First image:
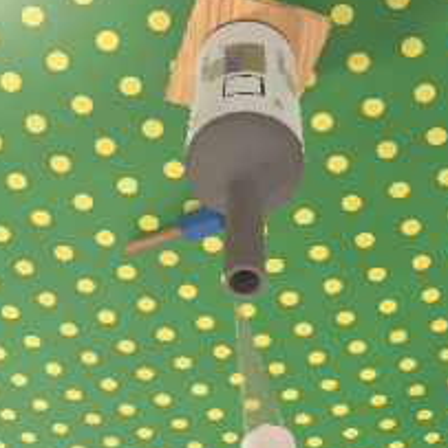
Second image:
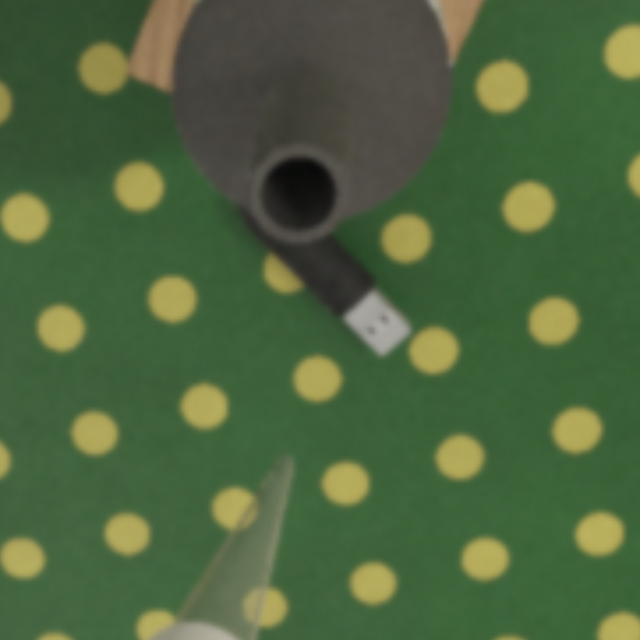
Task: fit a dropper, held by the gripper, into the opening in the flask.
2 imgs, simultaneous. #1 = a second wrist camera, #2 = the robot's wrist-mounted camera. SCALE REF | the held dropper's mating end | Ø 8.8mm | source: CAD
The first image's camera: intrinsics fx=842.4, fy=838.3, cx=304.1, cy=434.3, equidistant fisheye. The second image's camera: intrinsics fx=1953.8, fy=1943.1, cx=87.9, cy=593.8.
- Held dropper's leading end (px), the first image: (237, 304)
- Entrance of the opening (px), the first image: (245, 282)
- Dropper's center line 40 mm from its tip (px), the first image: (262, 419)
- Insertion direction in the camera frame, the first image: [-0.05, -0.77, 0.64]
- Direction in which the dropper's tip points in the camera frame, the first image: [-0.19, -0.72, 0.66]
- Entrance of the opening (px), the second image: (298, 194)
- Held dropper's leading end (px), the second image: (286, 462)
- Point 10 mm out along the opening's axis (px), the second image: (296, 215)
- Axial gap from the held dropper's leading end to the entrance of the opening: 34.3 mm
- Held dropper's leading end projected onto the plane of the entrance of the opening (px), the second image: (295, 360)
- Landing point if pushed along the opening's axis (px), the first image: (238, 223)

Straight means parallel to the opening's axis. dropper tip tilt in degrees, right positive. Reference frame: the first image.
-8

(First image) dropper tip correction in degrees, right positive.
8

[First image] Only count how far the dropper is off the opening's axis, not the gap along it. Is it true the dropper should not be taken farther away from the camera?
No

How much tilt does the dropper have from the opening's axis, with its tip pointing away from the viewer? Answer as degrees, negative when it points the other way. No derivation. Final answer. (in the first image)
3

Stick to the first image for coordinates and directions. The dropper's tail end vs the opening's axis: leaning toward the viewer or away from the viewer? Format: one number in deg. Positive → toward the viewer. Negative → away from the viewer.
3

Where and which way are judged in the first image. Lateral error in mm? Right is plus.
-2.0 mm

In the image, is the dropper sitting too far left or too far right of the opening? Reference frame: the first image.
Left
